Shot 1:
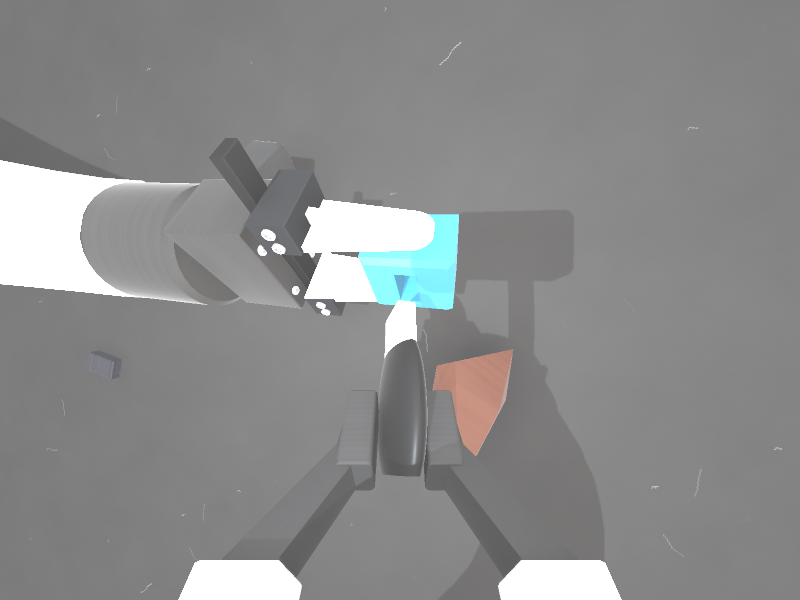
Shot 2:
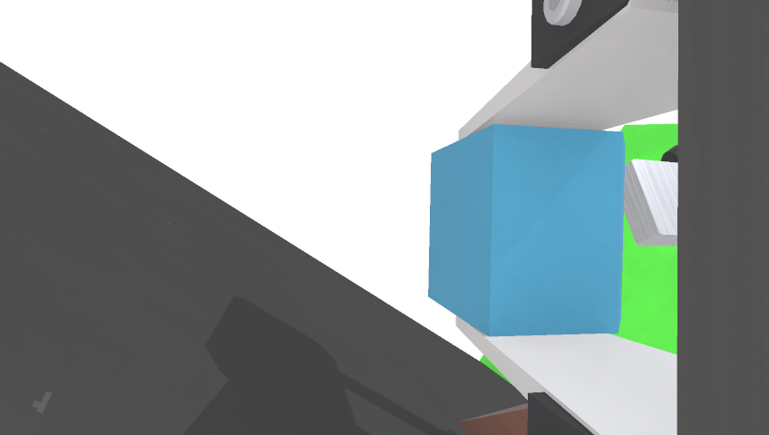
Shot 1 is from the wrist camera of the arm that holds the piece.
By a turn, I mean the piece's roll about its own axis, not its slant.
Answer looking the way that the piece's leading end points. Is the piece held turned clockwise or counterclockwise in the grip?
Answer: Clockwise
